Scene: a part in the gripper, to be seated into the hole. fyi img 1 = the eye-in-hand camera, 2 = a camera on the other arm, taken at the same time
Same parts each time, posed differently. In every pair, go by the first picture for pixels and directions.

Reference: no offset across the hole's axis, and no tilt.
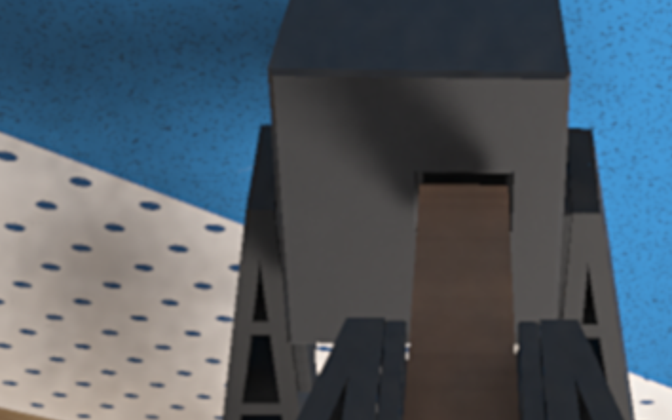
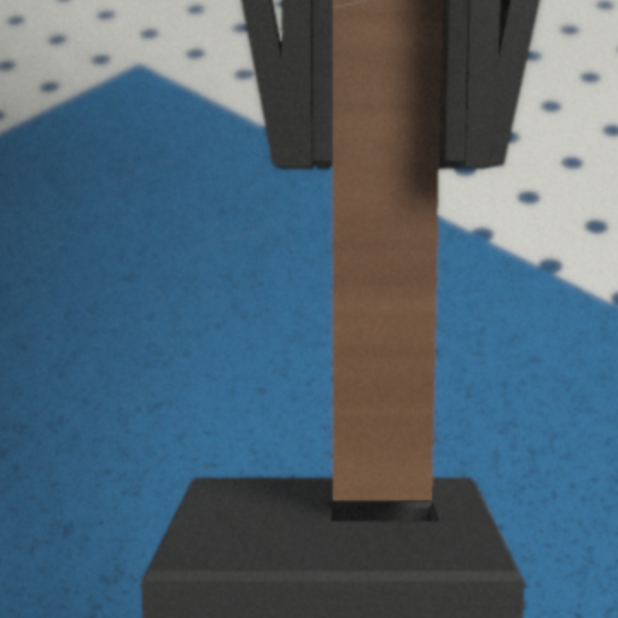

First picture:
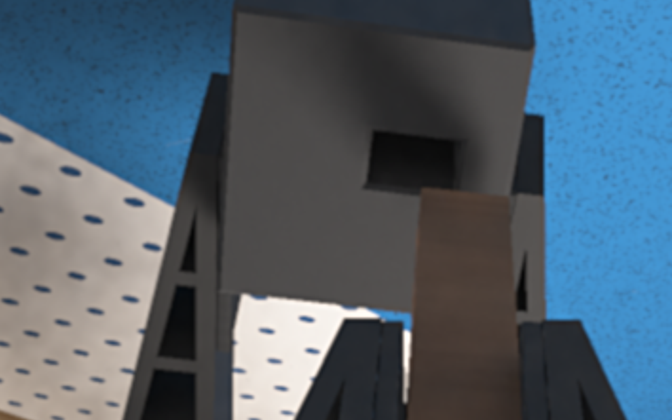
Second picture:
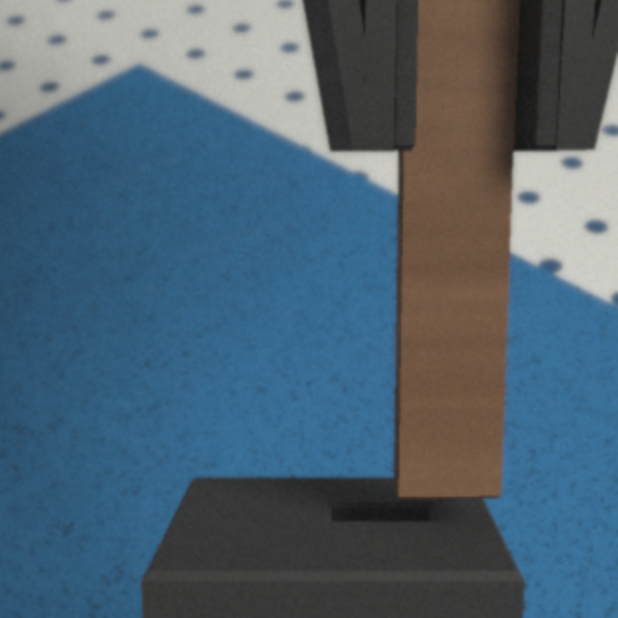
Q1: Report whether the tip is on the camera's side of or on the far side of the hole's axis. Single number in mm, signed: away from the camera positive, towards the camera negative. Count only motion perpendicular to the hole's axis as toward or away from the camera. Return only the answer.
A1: 5

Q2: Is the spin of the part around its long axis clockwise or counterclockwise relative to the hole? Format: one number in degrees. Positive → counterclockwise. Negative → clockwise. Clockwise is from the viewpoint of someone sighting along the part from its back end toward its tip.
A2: 2

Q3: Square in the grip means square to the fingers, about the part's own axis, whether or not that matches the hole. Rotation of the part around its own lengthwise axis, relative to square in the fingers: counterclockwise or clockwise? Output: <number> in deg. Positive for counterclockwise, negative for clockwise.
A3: -6

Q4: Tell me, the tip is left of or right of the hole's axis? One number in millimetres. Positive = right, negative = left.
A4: 6
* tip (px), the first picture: [462, 215]
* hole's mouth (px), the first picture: [413, 164]
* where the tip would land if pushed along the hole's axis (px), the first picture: [462, 202]
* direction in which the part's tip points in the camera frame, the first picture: [-0.02, -0.49, 0.87]

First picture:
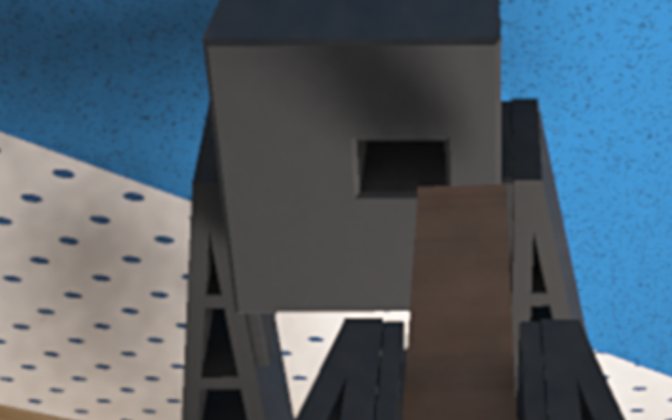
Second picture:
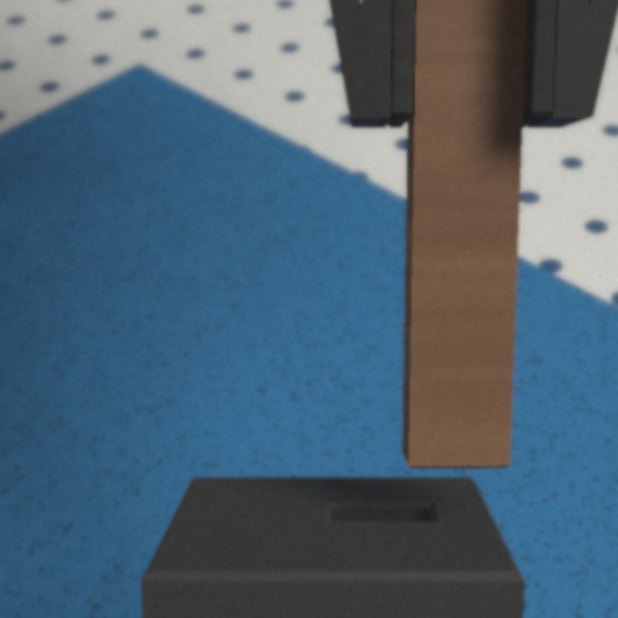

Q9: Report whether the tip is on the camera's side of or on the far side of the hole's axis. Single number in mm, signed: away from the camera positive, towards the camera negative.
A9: 2

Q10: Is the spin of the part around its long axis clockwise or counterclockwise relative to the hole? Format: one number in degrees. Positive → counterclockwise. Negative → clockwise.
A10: 2

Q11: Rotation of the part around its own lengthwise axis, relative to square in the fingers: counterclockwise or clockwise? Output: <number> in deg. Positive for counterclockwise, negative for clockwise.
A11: 3

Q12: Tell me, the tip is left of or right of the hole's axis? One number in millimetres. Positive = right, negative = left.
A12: 7
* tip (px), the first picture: [463, 209]
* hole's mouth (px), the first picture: [401, 168]
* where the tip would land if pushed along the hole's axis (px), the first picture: [463, 184]
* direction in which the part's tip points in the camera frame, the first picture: [-0.01, -0.51, 0.86]

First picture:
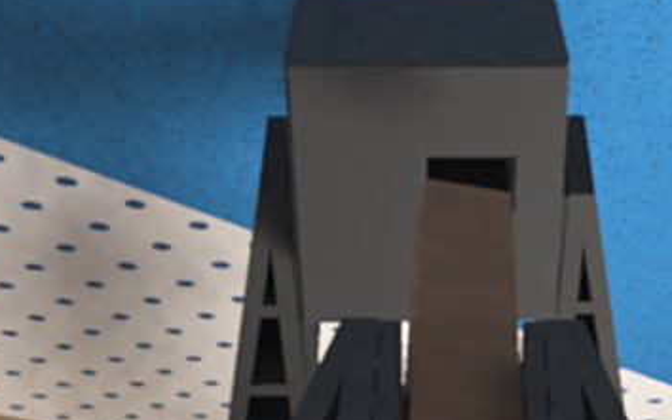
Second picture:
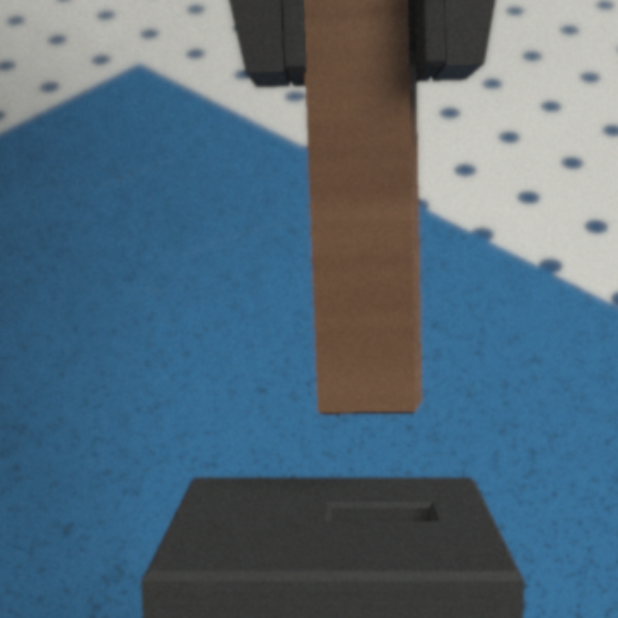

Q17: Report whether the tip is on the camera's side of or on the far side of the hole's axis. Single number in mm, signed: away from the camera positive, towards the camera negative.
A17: -3

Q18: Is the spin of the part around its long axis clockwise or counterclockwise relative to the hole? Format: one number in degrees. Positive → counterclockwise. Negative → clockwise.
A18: -10

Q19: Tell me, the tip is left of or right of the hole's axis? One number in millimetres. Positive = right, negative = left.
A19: -1
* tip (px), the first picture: [462, 209]
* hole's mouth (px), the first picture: [468, 184]
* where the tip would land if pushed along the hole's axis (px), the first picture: [460, 166]
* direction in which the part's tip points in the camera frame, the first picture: [-0.01, -0.51, 0.86]
